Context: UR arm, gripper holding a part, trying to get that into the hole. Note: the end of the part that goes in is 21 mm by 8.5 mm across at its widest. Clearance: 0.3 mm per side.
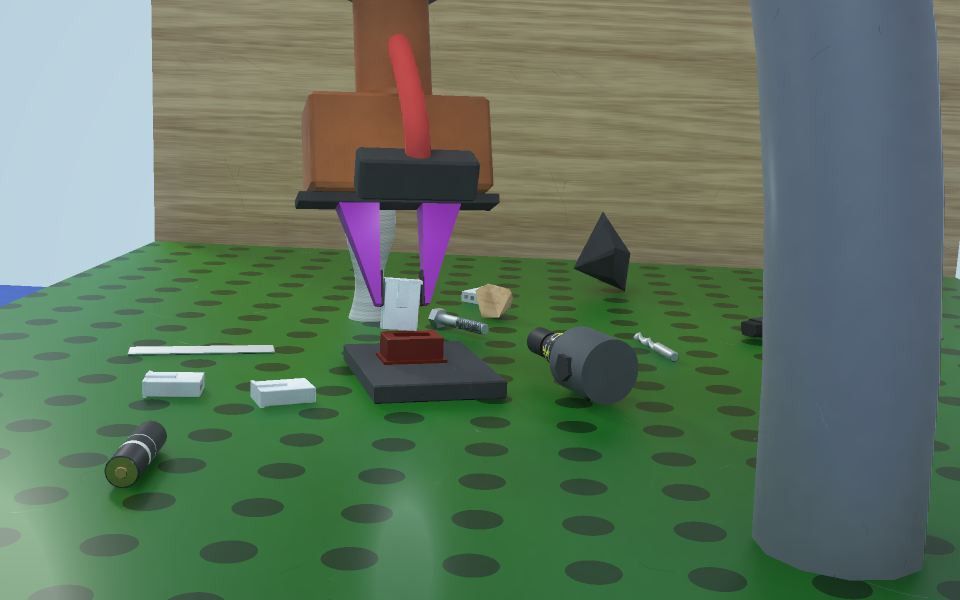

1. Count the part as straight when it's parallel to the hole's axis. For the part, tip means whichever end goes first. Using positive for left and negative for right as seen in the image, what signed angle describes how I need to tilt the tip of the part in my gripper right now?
-3°
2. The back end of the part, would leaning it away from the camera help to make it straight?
No
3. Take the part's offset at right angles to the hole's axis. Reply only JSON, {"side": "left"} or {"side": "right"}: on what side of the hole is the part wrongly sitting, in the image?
{"side": "left"}
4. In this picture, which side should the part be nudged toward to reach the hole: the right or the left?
It should be nudged toward the right.
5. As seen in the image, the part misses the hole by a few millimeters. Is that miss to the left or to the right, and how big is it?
To the left, 8 mm
